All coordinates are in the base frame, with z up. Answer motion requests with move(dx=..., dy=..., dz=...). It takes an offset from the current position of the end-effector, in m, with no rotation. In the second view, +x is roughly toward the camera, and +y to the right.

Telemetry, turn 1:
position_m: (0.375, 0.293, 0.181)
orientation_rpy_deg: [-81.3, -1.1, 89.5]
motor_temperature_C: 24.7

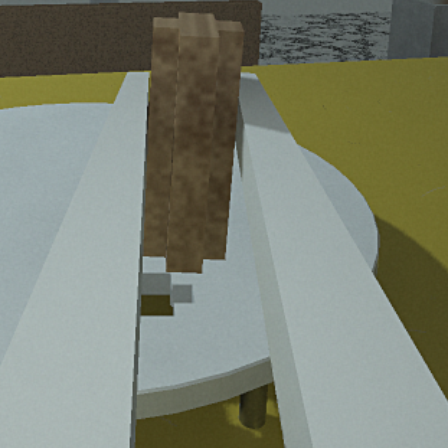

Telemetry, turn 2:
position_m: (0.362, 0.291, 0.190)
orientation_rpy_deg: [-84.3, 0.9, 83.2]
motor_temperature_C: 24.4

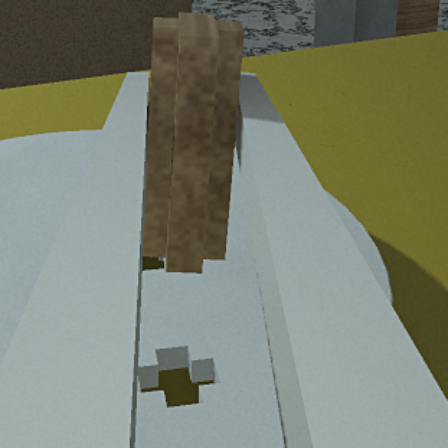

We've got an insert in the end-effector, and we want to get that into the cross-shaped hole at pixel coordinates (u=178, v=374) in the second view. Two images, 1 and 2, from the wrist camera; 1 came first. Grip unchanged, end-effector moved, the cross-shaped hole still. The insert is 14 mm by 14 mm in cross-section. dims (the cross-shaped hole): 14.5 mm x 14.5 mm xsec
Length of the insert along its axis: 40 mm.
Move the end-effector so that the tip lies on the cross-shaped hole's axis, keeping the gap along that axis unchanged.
move(dx=-0.001, dy=-0.001, dz=0.000)

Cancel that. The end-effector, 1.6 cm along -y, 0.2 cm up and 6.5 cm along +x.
move(dx=0.065, dy=-0.016, dz=0.002)
